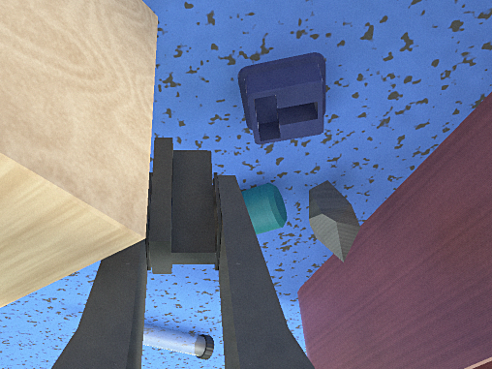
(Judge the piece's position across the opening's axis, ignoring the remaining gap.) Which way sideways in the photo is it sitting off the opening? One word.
left

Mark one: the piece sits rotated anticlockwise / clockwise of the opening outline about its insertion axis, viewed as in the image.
clockwise

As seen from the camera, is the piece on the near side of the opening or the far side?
far
